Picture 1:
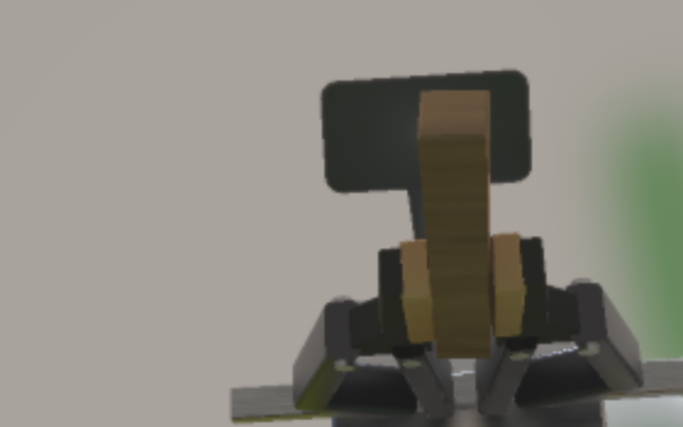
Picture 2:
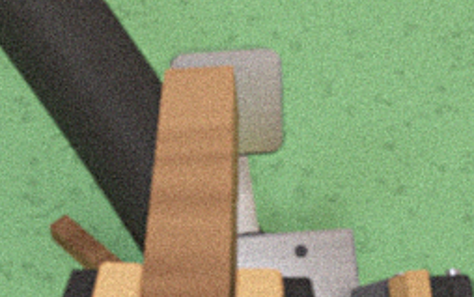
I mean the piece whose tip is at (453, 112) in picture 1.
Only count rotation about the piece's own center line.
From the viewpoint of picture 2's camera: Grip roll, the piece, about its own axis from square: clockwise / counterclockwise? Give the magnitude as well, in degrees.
counterclockwise, 5.8°

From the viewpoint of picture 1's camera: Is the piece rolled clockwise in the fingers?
yes
